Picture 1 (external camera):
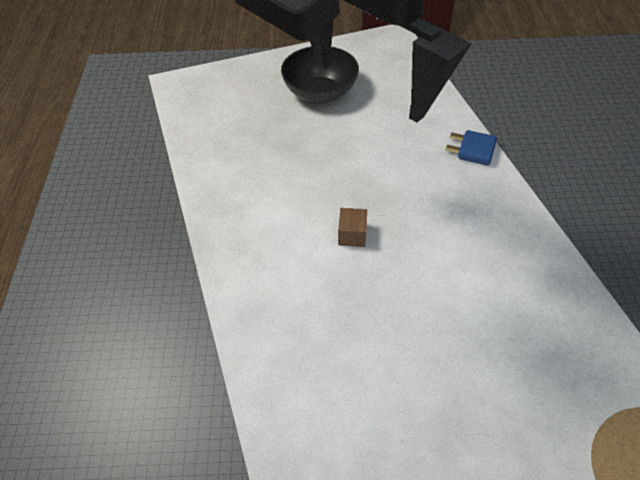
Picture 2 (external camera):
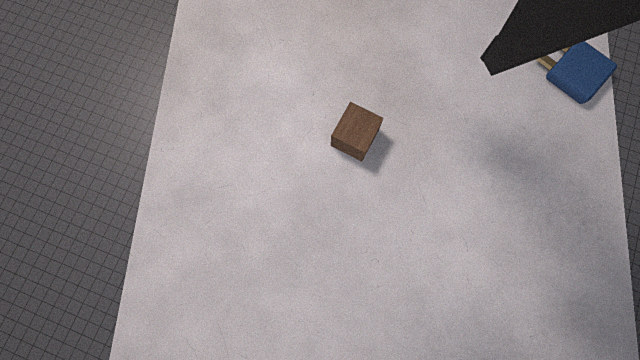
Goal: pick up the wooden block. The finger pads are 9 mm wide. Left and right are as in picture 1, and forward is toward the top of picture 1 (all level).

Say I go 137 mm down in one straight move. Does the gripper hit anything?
No.
